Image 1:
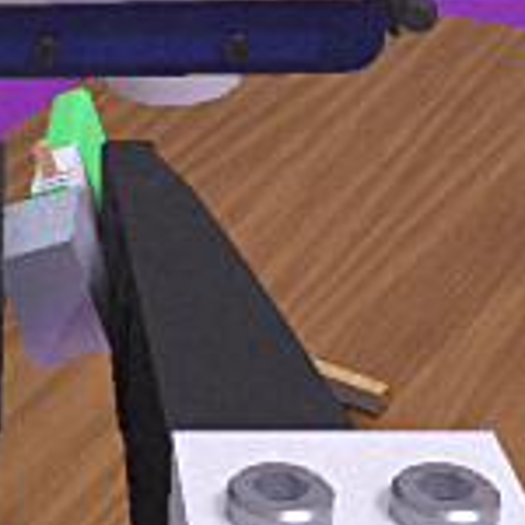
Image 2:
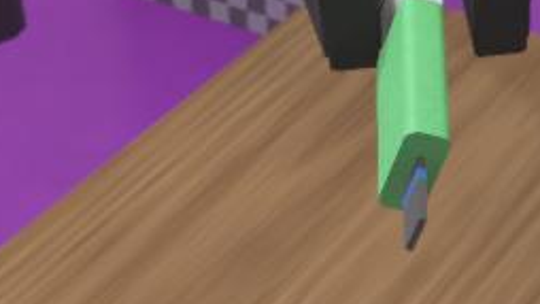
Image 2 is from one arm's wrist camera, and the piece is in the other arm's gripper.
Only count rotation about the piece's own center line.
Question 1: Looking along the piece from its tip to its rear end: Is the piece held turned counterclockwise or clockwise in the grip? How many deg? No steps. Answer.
clockwise, 20°
